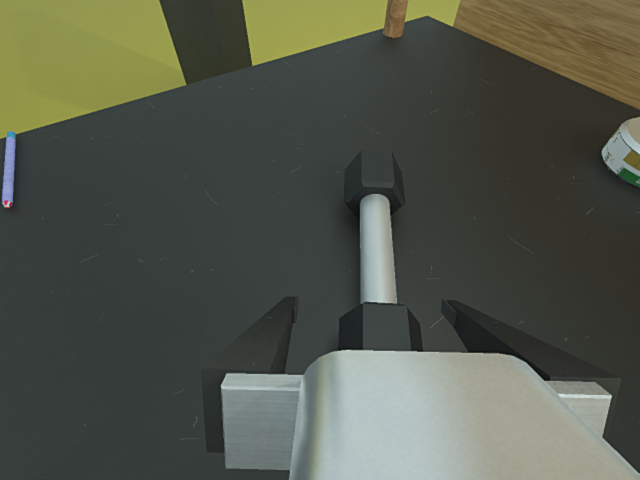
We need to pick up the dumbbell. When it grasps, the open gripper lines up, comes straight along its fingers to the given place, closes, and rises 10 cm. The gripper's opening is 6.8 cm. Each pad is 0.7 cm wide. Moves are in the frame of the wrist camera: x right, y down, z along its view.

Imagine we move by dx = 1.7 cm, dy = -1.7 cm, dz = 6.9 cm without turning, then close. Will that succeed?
No

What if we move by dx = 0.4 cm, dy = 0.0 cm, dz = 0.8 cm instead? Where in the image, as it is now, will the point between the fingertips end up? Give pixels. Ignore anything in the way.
(375, 300)

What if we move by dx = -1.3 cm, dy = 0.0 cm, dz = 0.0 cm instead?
(343, 303)

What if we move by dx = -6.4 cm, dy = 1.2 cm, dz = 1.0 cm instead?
(241, 324)

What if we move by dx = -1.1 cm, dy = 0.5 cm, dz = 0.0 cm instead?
(347, 313)

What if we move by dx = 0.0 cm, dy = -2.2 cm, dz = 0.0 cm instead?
(369, 258)

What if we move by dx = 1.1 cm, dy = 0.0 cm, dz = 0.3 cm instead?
(390, 302)

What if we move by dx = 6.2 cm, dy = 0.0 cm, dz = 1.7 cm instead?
(482, 297)
